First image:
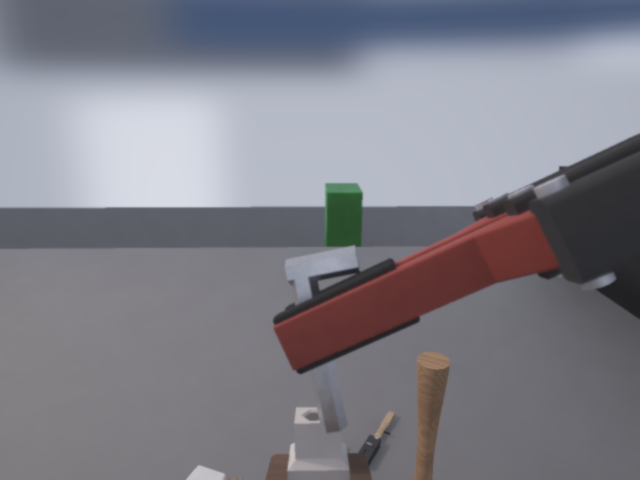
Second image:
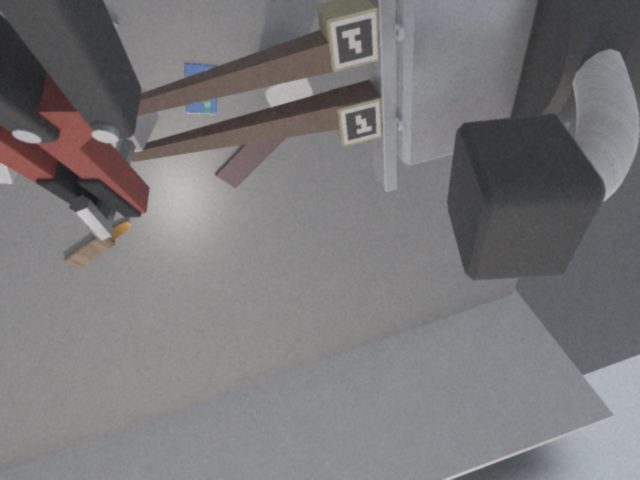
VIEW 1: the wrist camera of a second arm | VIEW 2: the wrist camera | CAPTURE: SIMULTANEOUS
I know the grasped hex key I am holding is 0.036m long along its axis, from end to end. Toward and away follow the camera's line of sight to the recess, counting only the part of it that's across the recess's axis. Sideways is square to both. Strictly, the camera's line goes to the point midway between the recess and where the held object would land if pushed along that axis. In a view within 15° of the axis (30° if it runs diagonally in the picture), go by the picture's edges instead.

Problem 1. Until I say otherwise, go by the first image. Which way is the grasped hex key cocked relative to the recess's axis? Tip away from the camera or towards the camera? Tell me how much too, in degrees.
1° towards
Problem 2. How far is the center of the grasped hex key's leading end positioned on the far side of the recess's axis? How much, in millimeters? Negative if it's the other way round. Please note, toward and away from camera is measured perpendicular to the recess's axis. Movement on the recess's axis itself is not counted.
-8.9
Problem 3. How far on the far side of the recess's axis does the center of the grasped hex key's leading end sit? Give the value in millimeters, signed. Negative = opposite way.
-8.9
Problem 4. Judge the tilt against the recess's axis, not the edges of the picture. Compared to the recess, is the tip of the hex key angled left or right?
Right.
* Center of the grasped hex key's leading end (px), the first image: (334, 428)
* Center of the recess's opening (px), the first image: (317, 414)
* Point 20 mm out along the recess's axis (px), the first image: (316, 326)
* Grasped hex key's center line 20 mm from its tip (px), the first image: (315, 334)
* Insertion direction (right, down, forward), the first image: [0.01, 1.00, 0.03]
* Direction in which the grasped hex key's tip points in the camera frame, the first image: [0.20, 0.98, 0.01]
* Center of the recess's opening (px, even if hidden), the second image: (108, 153)
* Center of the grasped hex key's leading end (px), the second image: (127, 143)
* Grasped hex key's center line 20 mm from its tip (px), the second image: (111, 190)
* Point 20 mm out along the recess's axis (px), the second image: (85, 192)
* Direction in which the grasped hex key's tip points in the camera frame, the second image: [-0.01, -0.86, 0.51]
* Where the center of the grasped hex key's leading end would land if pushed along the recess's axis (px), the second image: (127, 142)
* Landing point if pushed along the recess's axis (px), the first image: (334, 431)
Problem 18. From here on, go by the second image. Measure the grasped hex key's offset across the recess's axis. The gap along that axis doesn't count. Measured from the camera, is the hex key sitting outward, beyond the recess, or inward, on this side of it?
Inward
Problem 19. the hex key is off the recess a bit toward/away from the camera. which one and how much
toward, 9.0 mm
